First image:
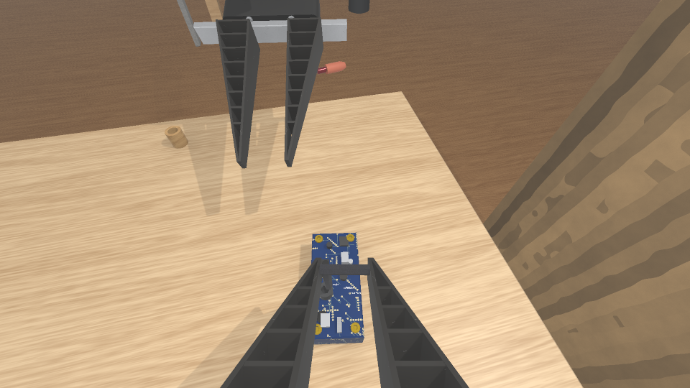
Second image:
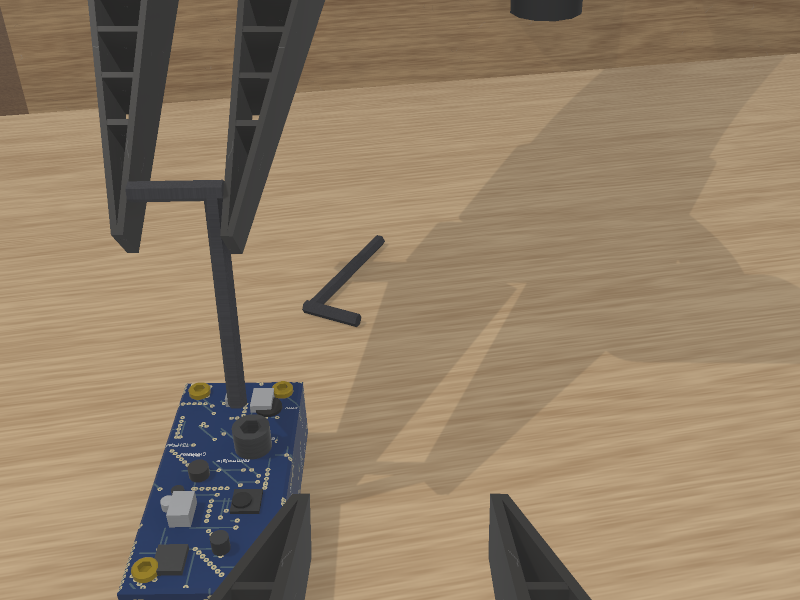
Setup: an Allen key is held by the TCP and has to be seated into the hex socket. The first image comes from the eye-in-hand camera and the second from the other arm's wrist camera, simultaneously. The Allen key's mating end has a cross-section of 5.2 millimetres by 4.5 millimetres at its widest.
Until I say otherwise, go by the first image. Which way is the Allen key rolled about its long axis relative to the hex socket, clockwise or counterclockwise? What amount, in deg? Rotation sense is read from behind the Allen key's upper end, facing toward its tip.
clockwise, 2°

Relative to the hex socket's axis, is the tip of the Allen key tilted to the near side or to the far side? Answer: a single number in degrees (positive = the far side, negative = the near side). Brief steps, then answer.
Tip at [328, 285]
50 mm back along its center line: [326, 272]
If it were straight, that would be at [324, 252]
The difference has a component of 18.8 px to the near side
At about 1.9 px/mm, that's 18.8 / 1.9 = 9.9 mm
Its upper end leans asin(9.9 / 50) = 11° that way, so its tip points to the far side
Answer: 11

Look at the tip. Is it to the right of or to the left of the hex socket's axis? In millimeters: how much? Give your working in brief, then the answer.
Tip at [328, 285], hex socket at [325, 289]
Gap along the axis ≈ 7.5 mm
Pushed straight in, it lands at [329, 289]
Its miss has a component of 3.8 px right
Scale that way ≈ 1.49 px/mm
Offset = 3.8 / 1.49 = 2.6 mm
Answer: right, 2.6 mm

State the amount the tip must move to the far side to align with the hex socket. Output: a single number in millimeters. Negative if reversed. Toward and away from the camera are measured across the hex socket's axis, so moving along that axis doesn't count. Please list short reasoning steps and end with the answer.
The first image: tip at [328, 285], hex socket at [325, 289]
The second image: tip at [237, 405], hex socket at [250, 426]
Let g be the gap along the axis, d the offset away from the first image's camera, and s the offset to the right in the first image
s ≈ 2.5 mm
In the first image it looks 1.7 mm out along the axis: 0.31 g + 0.95 d - 0.02 s = 1.7
In the second image it looks 6.2 mm out along the axis: 0.75 g - 0.65 d + 0.07 s = 6.2
Solving: g = 7.5 mm, d = -0.6 mm
Answer: 0.6

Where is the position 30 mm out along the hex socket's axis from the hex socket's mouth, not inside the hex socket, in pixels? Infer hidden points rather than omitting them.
[322, 272]

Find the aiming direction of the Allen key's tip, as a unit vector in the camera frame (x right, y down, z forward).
[-0.03, 0.43, 0.90]

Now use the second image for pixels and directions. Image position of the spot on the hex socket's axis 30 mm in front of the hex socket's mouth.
[237, 336]

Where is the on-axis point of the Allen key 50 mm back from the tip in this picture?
[217, 223]

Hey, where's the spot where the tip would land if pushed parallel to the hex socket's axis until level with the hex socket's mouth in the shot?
[241, 426]

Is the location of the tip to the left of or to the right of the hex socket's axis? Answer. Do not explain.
left
